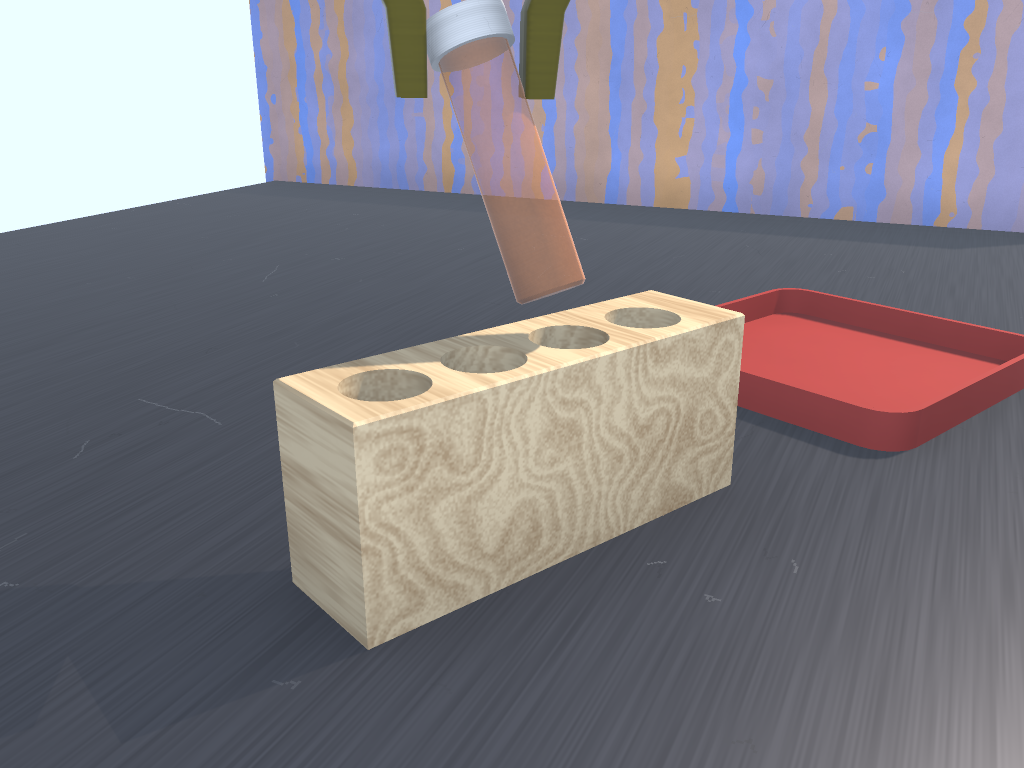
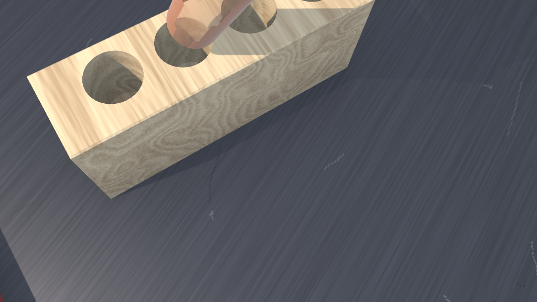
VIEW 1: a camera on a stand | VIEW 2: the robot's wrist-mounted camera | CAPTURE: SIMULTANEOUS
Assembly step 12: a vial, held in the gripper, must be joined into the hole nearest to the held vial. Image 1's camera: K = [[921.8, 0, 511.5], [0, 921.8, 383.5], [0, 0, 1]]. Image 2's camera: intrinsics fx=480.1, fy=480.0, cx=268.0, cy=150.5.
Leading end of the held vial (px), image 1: (552, 294)
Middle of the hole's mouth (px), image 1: (568, 336)
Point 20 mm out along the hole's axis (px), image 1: (570, 263)
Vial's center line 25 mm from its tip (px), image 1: (522, 202)
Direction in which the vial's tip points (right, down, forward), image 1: [0.31, 0.95, 0.05]
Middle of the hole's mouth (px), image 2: (183, 41)
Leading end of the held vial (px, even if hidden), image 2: (193, 22)
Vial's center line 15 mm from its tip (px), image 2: (201, 10)
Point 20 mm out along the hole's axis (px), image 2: (177, 8)
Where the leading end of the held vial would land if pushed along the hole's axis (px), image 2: (196, 41)
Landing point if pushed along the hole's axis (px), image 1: (551, 337)
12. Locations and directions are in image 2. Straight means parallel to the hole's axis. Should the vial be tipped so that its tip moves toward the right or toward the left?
Its tip should move toward the right.
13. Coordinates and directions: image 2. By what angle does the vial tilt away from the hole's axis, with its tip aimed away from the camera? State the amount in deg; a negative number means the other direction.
21.8
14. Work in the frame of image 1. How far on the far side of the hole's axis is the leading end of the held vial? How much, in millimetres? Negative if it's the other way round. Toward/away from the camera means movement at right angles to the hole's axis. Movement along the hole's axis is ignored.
-1.2
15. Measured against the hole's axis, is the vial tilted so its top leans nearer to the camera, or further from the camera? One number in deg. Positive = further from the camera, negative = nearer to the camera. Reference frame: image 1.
16.0
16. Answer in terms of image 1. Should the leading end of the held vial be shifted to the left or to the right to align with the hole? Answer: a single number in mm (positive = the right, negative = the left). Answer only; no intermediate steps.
4.6
